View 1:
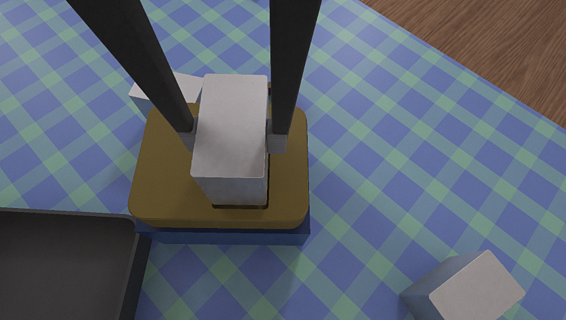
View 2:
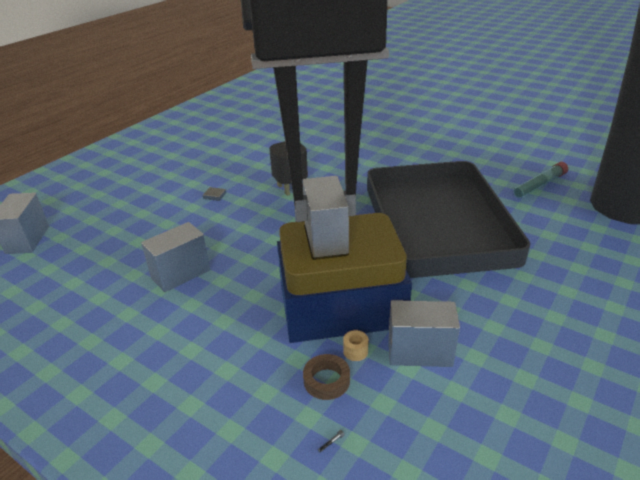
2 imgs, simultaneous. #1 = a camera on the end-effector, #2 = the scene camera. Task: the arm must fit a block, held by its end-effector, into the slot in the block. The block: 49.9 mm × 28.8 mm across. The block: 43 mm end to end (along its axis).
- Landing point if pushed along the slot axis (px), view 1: [242, 162]
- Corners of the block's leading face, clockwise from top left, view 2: [305, 223], [338, 219], [349, 253], [313, 257]
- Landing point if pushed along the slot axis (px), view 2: [326, 240]
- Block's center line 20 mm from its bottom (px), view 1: [238, 145]
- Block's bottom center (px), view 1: [242, 161]
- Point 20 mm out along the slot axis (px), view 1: [239, 148]
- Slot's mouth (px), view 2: [325, 239]
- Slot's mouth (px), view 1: [243, 164]
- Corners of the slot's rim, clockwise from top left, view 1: [220, 124], [271, 125], [268, 209], [211, 208]
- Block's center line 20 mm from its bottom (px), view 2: [325, 217]
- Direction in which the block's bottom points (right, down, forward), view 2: [0.03, 0.81, 0.58]
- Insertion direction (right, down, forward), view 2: [0.03, 0.80, 0.59]

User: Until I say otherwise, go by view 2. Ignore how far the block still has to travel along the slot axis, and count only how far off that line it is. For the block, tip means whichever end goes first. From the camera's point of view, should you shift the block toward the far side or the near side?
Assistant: The far side

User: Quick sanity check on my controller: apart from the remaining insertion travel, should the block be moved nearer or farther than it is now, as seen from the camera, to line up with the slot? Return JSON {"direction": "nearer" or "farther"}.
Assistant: {"direction": "farther"}
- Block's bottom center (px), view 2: [326, 237]
